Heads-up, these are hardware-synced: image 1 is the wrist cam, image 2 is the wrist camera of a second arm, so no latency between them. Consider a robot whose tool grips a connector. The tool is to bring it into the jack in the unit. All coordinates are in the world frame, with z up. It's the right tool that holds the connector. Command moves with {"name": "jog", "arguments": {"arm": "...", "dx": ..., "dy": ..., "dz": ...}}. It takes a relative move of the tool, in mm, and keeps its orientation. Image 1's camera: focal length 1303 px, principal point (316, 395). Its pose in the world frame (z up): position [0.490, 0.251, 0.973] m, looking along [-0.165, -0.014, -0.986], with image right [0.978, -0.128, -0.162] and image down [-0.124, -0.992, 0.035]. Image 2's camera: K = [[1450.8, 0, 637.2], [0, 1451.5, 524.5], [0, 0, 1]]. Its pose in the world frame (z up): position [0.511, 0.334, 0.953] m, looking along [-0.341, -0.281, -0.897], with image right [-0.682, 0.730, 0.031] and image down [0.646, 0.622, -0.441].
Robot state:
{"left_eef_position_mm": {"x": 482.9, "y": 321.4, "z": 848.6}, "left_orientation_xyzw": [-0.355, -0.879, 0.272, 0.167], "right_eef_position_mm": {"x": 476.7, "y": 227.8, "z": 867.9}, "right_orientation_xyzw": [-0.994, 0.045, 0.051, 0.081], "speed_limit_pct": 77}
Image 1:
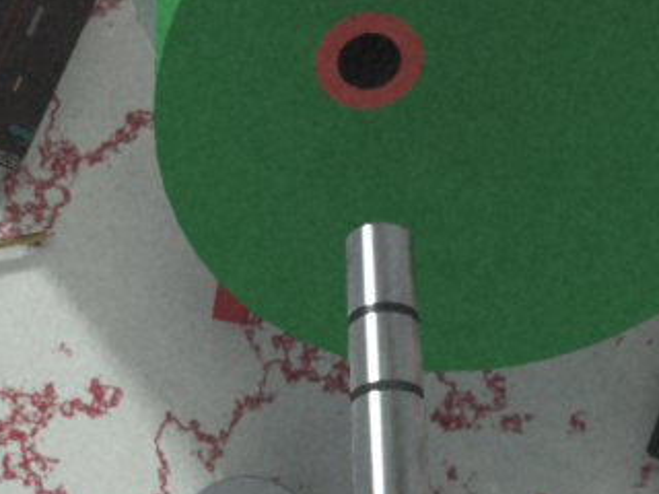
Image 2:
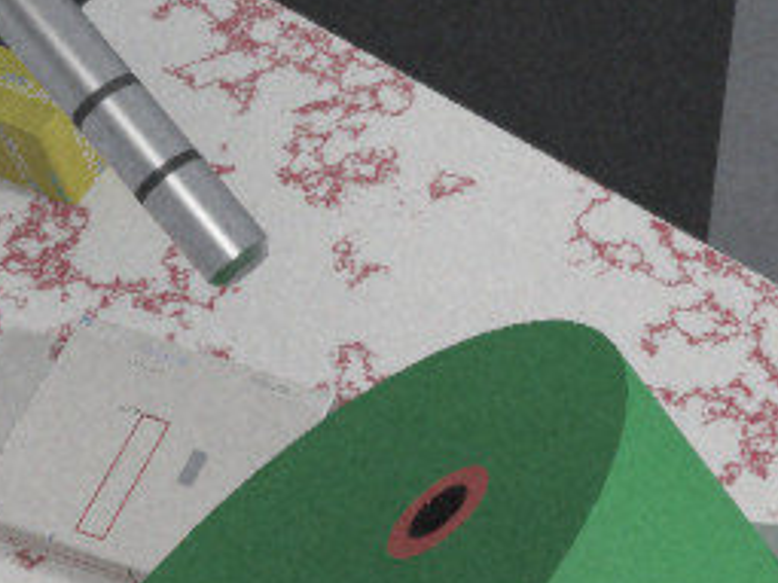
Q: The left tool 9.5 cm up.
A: {"name": "jog", "arguments": {"arm": "left", "dx": 0.0, "dy": 0.0, "dz": 95.0}}

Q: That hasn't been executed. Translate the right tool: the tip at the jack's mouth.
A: {"name": "jog", "arguments": {"arm": "right", "dx": -0.6, "dy": 19.9, "dz": -17.8}}
